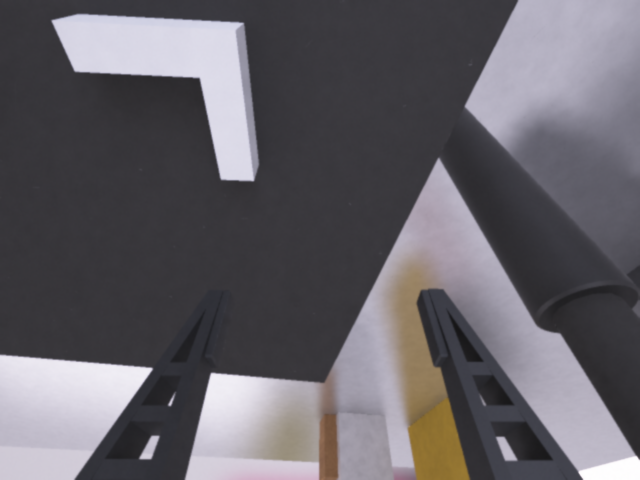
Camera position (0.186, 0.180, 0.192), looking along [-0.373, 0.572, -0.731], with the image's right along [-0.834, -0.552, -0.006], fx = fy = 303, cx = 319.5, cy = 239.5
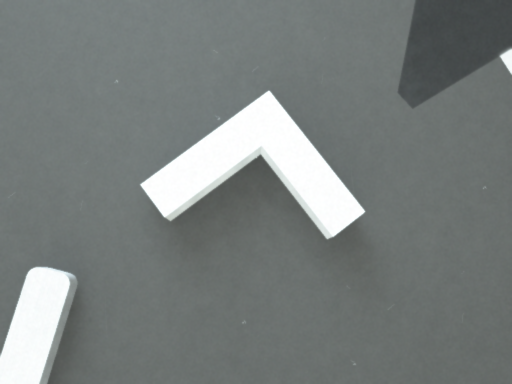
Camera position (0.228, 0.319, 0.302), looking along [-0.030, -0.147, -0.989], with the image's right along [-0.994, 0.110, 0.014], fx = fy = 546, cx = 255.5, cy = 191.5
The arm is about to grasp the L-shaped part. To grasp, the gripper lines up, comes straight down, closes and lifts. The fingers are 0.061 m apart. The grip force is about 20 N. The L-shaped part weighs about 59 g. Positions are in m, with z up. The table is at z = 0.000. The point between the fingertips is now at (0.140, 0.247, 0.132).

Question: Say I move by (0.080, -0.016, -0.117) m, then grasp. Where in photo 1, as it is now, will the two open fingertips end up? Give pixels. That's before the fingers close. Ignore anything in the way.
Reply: (142, 26) and (268, 24)

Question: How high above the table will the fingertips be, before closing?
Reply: 0.014 m

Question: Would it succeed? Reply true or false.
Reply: false

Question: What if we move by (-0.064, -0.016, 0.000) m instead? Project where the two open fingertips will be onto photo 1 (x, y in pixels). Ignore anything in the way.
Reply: (409, 332) and (572, 331)

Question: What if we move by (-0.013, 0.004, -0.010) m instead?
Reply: (266, 291) and (428, 290)
